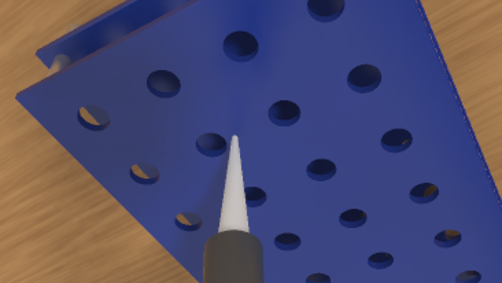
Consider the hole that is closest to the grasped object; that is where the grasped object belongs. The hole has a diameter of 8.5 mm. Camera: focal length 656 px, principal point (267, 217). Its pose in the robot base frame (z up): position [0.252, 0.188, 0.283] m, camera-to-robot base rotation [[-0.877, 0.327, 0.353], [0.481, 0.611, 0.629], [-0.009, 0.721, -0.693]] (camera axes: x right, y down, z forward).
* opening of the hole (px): (211, 145)
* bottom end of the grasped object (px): (234, 137)
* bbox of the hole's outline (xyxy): [195, 132, 227, 157]
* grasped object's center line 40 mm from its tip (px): (233, 255)
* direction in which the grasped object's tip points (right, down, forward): [-0.03, -0.75, 0.66]
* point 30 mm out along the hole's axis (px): (202, 225)
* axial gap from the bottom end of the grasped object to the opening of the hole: 0.2 mm
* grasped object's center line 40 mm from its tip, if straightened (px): (227, 250)
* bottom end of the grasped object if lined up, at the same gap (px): (211, 145)
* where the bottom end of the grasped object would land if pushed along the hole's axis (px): (234, 137)

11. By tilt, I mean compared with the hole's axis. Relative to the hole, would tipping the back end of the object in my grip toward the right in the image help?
No

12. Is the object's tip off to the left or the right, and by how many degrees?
The left, 2°

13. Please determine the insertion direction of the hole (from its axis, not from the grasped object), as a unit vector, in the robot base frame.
[0.00, 0.00, -1.00]

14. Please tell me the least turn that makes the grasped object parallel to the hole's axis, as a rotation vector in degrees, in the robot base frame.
[3, 1, 0]

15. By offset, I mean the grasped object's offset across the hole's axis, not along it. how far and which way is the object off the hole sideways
6.1 mm right

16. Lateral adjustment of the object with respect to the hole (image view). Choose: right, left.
Left

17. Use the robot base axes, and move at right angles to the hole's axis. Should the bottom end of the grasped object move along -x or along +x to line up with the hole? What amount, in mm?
+x, 7.0 mm

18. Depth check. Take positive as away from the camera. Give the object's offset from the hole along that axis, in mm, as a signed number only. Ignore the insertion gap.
-3.5

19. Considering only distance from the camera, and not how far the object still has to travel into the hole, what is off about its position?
It is too close to the camera

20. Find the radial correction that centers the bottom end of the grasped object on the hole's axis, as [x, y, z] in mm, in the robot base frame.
[7.0, -0.7, 0.0]

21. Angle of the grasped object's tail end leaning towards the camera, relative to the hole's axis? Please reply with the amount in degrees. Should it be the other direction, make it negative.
-2

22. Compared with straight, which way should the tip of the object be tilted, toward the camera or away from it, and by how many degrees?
Away from the camera, 2°
